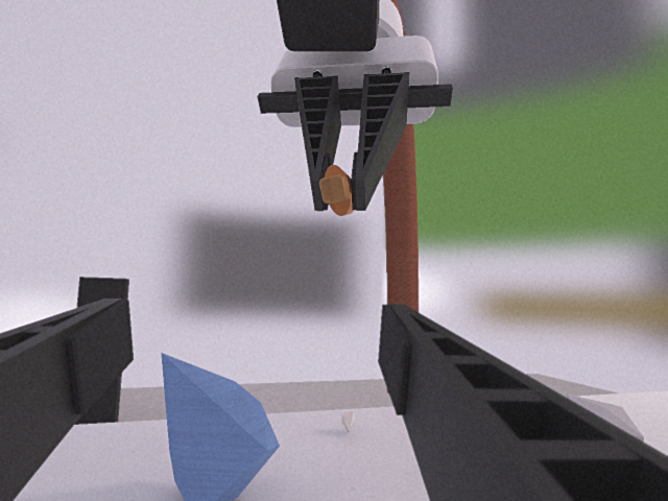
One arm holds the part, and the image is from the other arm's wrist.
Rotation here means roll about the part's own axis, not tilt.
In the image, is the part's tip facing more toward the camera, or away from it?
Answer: Toward
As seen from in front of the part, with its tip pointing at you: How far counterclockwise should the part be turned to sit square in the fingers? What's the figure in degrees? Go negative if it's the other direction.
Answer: -11
